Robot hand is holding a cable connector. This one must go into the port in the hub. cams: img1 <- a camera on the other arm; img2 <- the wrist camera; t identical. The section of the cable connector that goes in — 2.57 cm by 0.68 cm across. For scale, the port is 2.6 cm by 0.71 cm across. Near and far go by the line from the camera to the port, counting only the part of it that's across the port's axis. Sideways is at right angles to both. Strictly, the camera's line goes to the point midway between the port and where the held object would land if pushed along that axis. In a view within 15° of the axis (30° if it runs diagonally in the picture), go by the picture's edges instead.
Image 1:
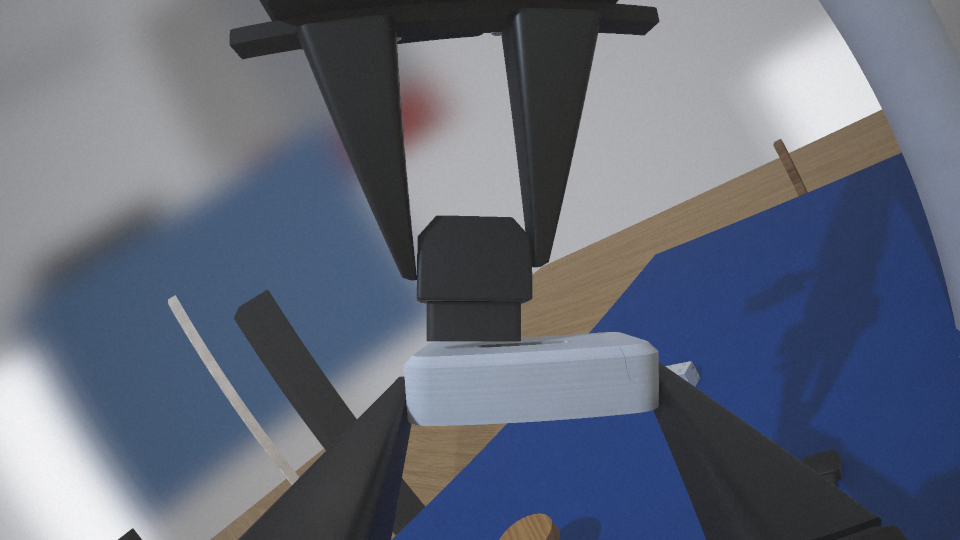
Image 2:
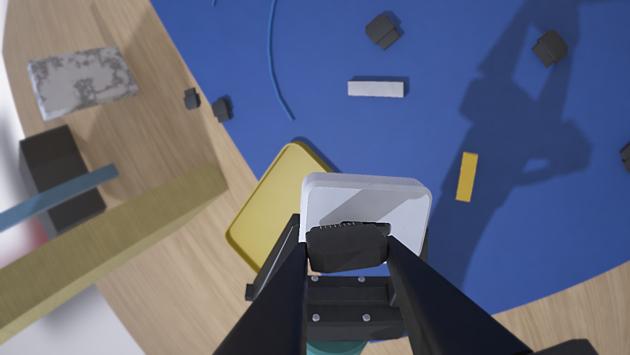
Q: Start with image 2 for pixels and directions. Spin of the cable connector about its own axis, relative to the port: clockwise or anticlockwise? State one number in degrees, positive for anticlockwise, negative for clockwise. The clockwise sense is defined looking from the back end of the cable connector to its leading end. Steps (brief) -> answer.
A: Across its leading end, its midline runs from [309, 234] to [363, 227]
Matched to the port, that would run from [309, 230] to [363, 231]
So it's rolled about 9° anticlockwise
So: +9
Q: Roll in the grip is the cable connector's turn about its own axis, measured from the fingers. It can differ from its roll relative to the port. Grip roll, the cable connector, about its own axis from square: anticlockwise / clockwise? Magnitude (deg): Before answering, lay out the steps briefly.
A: Across its leading end, its midline runs from [309, 234] to [363, 227]
Square in the fingers, that would run from [309, 233] to [363, 227]
So it's rolled about 1° anticlockwise
So: 1 deg anticlockwise
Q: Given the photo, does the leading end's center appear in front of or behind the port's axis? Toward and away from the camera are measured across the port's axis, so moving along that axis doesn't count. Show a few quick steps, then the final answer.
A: Image 2: leading end at [336, 230], port at [365, 228]
Image 1: leading end at [473, 341], port at [525, 343]
Let g be the gap along the axis, d the offset away from image 2's camera, and s the offset to the right in image 2
s ≈ -13.0 mm
In image 2 it looks -4.9 mm out along the axis: 0.47 g + 0.88 d + 0.08 s = -4.9
In image 1 it looks 1.3 mm out along the axis: 0.99 g - 0.09 d + 0.05 s = 1.3
Solving: g = 1.5 mm, d = -5.2 mm
So: In front
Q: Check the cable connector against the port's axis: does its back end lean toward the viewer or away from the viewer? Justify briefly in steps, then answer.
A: If it were straight, the cable connector would be seen about 26° from end-on
It's seen about 22° from end-on
Its back end leans 26 - 22 = 4° toward the viewer, so its leading end points away from the viewer
So: Toward
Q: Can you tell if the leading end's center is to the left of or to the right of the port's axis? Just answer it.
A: Left
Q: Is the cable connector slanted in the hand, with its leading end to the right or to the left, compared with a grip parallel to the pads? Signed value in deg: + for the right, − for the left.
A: -7
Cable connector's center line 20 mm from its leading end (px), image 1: [473, 268]
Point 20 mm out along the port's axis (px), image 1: [521, 270]
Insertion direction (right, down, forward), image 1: [0.05, 1.00, -0.03]
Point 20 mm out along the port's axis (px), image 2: [374, 248]
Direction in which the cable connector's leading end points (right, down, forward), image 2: [-0.11, -0.20, 0.97]
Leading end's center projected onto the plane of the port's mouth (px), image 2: [336, 229]
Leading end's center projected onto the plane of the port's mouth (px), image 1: [474, 347]
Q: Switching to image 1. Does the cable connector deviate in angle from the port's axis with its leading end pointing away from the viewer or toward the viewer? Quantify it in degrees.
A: 6 deg toward
